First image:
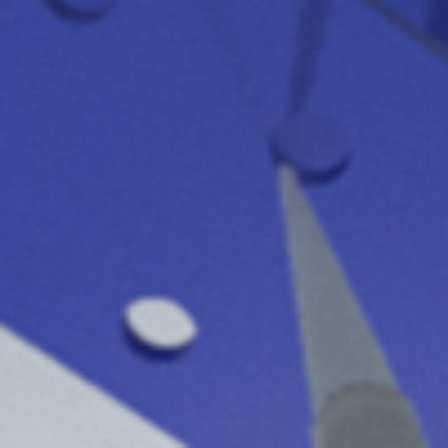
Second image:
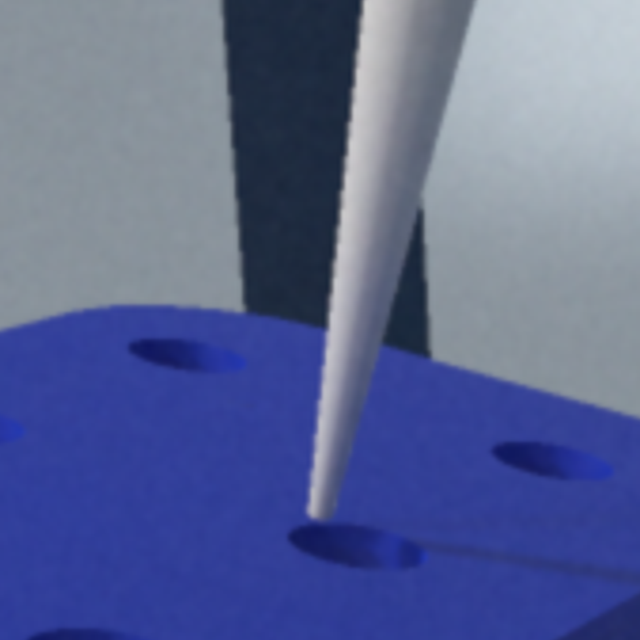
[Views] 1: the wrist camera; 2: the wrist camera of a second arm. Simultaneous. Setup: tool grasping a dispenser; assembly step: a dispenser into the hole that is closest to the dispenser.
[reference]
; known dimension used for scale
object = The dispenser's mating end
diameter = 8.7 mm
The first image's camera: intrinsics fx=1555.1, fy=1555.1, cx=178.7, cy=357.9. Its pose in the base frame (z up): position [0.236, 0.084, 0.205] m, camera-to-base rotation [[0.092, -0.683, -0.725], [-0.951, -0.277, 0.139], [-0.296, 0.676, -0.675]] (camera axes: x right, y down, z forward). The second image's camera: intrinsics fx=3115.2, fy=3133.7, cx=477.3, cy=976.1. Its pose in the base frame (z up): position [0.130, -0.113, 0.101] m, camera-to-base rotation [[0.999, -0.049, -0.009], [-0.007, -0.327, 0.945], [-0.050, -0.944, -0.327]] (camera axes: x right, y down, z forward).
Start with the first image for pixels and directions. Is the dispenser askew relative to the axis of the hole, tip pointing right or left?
left
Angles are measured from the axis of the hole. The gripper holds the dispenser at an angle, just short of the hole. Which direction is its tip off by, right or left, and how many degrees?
Left, 14 degrees
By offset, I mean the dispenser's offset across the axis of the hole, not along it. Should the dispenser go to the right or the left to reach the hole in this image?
The right
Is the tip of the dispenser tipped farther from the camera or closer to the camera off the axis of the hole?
farther
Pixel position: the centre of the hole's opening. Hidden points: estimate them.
x=310, y=149
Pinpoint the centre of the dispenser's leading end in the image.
x=285, y=171
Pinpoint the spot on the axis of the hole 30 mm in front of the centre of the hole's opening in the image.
x=280, y=276
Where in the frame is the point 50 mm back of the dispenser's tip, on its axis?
x=359, y=413
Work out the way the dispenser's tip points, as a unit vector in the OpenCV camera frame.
[-0.08, -0.55, 0.83]
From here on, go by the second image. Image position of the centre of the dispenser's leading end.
x=321, y=513
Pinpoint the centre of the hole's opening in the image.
x=357, y=546
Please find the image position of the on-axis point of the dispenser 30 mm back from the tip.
x=397, y=113
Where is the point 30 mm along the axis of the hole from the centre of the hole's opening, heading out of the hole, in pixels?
x=423, y=107
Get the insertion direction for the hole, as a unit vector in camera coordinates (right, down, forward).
[-0.16, 0.90, 0.41]
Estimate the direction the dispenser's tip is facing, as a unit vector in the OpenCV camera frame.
[-0.19, 0.76, 0.62]
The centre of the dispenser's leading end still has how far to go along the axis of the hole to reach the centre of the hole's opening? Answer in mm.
1 mm
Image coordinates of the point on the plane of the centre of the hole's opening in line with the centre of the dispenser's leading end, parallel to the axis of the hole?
x=318, y=530
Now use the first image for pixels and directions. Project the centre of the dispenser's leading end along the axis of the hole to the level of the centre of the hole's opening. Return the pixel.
x=286, y=166
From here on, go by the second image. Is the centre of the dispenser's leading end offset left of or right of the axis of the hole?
left
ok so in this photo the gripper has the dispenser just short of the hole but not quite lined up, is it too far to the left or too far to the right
too far to the left
